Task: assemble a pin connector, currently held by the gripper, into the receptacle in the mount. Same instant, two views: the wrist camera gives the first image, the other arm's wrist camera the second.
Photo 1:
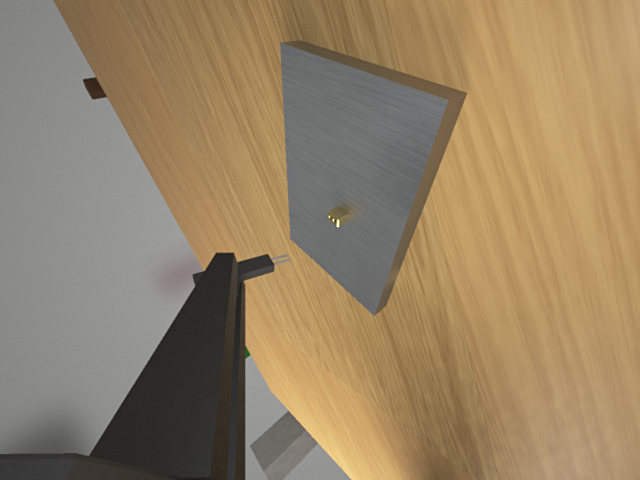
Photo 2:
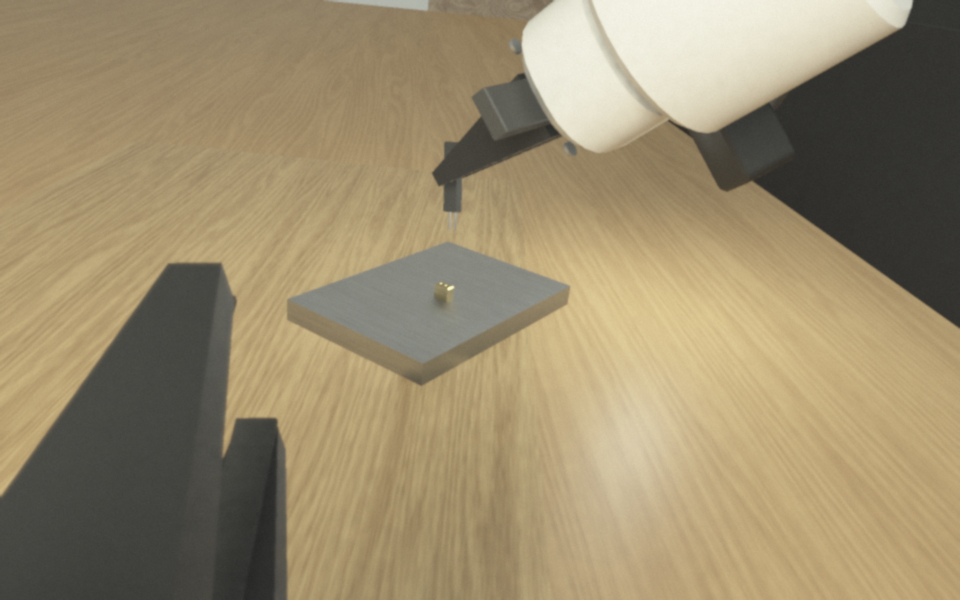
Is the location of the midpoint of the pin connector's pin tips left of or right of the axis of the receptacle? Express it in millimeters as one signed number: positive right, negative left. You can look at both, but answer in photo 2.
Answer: 1
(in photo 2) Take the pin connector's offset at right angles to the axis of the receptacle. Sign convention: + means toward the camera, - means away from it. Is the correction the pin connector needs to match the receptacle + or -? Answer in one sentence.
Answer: The correction is -.
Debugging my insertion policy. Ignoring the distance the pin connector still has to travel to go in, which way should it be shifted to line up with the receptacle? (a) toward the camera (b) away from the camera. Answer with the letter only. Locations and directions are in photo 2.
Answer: b
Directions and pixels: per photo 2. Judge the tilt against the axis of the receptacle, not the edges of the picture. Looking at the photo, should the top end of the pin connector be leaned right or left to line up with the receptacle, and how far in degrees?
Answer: Right, 4°
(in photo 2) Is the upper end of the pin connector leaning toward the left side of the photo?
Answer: Yes
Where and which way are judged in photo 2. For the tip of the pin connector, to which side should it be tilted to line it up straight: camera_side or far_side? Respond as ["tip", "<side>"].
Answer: ["tip", "far_side"]
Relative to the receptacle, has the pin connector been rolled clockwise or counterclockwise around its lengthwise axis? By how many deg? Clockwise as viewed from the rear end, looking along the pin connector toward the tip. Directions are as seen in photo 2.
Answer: Unclear from this view: somewhere between 10° clockwise and 21° counterclockwise. A closer look or another angle would help.
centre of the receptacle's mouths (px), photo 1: (332, 219)
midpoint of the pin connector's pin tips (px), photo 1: (288, 257)
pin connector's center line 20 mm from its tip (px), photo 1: (235, 272)
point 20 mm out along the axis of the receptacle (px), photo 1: (293, 240)
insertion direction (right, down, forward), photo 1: [0.76, -0.45, 0.48]
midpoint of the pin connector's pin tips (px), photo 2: (452, 229)
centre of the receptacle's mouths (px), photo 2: (444, 284)
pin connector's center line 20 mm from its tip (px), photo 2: (452, 177)
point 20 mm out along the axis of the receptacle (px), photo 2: (448, 238)
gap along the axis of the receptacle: 25 mm
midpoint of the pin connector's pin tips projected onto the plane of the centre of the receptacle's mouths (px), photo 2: (446, 289)
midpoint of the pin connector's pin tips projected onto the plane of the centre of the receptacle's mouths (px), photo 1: (337, 229)
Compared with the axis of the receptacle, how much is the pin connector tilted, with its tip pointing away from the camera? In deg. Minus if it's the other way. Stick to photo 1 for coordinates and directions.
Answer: -1
